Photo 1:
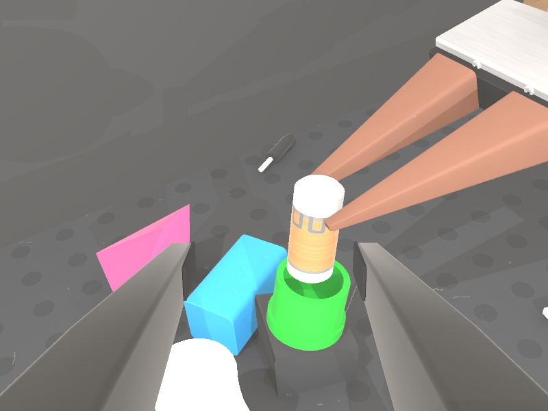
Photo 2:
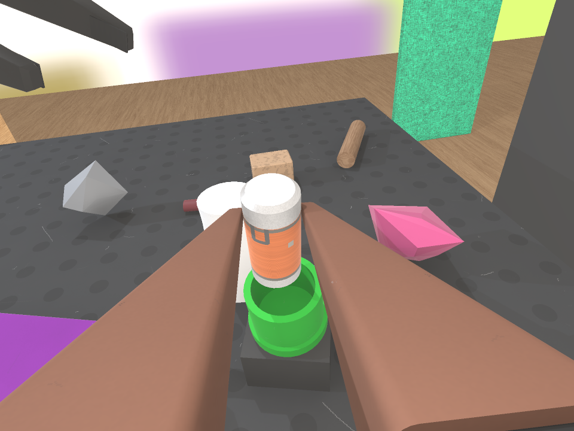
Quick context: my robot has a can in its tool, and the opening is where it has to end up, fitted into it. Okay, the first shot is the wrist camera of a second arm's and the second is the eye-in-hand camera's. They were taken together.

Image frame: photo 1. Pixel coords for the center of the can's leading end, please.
(309, 270)

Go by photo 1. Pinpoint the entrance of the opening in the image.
(313, 277)

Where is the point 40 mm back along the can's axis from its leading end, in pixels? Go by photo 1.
(317, 202)

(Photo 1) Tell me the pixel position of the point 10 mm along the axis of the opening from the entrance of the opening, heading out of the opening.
(316, 262)

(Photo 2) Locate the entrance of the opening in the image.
(282, 285)

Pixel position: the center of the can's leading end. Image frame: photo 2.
(276, 269)

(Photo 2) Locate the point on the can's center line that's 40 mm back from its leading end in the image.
(271, 206)

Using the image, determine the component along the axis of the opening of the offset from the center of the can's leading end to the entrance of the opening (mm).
7.0 mm

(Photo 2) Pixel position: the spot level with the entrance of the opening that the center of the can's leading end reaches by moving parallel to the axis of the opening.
(278, 278)

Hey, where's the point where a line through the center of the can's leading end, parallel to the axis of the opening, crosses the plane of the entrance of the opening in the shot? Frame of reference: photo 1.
(307, 281)

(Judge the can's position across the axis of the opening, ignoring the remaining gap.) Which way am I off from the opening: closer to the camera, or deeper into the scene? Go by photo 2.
Deeper into the scene.

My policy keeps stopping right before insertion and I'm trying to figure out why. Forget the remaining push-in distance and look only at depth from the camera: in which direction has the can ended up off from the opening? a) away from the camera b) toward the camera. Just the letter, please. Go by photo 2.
a

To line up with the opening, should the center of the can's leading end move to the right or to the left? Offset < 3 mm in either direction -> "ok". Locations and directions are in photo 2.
ok

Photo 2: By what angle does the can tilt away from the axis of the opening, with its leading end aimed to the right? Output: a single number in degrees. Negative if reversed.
-4

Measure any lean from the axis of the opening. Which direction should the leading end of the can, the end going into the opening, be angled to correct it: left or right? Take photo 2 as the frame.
right

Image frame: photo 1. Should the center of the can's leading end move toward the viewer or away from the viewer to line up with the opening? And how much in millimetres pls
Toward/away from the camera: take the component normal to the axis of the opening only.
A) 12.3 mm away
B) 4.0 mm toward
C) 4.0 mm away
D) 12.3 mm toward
C

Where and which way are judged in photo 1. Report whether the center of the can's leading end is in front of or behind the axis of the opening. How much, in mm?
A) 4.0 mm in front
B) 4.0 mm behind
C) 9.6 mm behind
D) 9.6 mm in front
A
